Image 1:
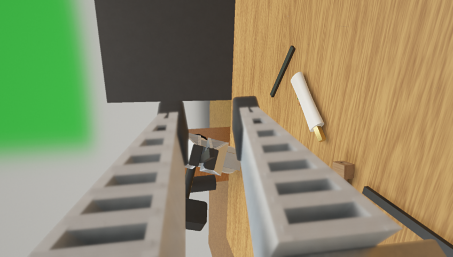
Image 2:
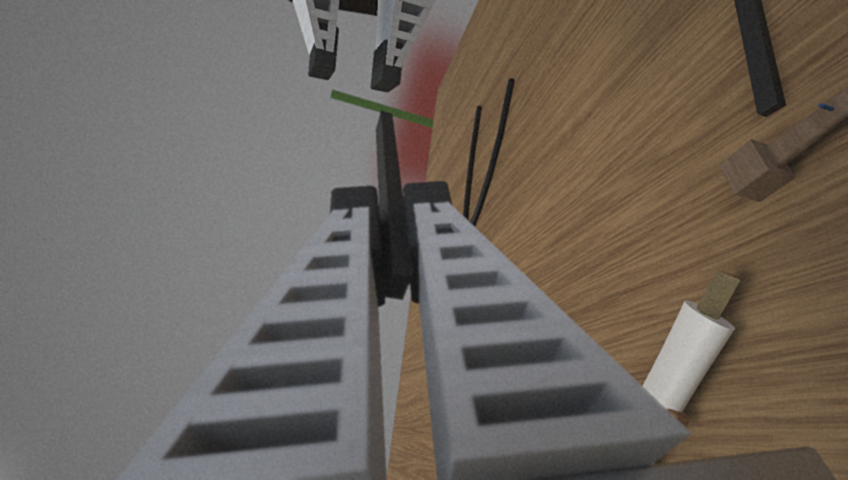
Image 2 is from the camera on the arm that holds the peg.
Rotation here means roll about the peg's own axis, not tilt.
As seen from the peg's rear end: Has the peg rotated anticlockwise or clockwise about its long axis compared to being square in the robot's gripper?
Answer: Clockwise
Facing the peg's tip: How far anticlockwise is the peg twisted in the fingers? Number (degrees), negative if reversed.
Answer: +19
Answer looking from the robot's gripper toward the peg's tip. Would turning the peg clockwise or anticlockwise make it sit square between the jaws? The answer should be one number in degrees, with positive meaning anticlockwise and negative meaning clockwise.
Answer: +19
